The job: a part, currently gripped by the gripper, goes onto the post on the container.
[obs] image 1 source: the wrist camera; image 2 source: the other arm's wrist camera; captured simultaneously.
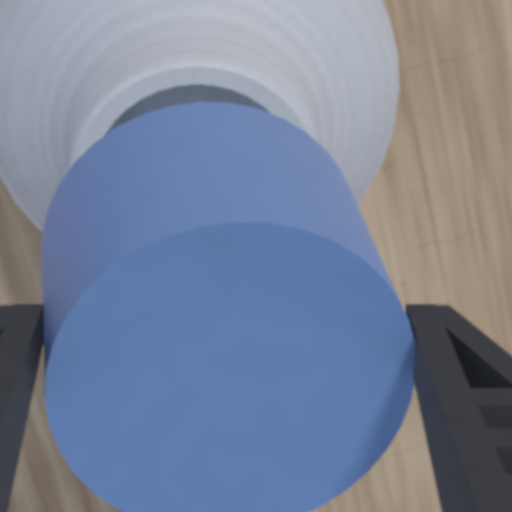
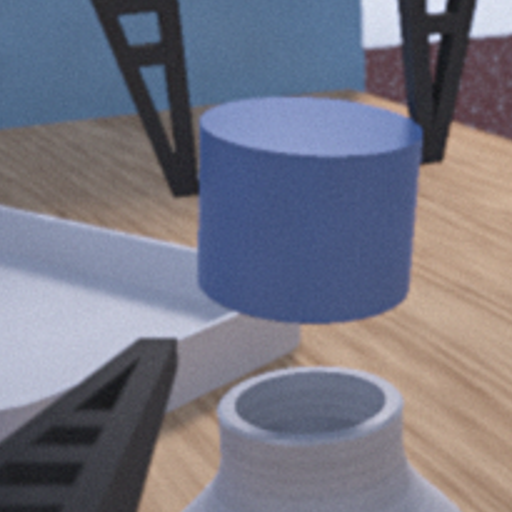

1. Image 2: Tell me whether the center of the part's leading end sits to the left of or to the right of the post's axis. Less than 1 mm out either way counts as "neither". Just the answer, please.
neither
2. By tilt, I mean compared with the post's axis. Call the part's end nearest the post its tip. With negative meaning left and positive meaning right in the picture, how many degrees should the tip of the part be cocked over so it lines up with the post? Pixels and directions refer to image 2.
5.1°
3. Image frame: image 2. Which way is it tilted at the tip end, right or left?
left
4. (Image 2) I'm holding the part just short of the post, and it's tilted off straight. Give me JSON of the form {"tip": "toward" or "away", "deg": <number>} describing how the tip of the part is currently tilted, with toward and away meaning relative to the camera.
{"tip": "away", "deg": 3.3}
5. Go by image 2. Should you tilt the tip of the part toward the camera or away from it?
toward
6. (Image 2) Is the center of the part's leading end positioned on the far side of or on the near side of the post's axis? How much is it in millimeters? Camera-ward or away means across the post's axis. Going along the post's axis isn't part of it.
far side, 1.2 mm
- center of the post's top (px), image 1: [196, 182]
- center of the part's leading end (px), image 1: [201, 246]
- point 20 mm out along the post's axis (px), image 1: [200, 243]
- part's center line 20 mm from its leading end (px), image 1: [221, 333]
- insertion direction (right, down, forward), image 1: [-0.05, -0.39, 0.92]
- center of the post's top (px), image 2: [310, 401]
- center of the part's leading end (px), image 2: [303, 282]
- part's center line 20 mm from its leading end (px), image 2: [309, 180]
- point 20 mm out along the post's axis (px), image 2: [306, 302]
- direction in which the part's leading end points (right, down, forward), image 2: [-0.07, 0.94, 0.34]
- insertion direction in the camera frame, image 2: [0.02, 0.96, 0.29]
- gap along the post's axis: 23.7 mm
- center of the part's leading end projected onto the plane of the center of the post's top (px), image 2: [309, 398]
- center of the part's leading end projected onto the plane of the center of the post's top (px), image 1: [195, 174]
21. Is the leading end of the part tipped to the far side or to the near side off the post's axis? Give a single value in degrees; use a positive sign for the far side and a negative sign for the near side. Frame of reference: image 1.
-4.4
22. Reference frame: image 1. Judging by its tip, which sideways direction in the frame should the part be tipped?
Right
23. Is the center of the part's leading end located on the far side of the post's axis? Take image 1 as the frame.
no
